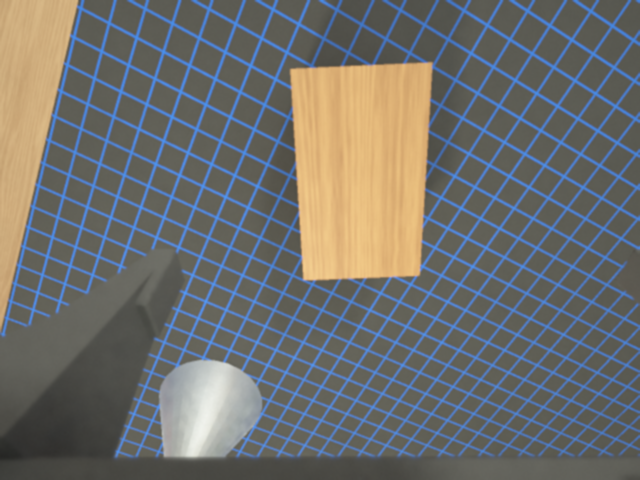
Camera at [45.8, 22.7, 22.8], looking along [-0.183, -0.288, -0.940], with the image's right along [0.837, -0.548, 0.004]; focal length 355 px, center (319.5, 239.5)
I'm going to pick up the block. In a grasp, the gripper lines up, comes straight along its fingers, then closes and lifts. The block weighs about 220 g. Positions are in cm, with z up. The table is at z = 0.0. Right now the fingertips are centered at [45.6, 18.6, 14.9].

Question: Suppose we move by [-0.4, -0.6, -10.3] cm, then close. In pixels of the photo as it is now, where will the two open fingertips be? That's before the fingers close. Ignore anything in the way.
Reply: [255, 197] and [459, 197]

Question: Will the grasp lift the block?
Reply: Yes

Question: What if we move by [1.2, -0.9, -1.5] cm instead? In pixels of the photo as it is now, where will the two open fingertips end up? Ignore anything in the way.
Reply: [252, 246] and [630, 246]

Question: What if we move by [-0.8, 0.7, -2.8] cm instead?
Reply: [180, 225] and [520, 225]

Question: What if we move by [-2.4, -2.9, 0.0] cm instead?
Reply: [183, 387] and [568, 386]

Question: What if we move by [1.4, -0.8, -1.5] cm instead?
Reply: [259, 240] and [636, 240]

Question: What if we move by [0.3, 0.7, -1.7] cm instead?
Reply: [197, 216] and [578, 216]

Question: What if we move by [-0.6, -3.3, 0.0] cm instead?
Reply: [244, 369] and [636, 368]
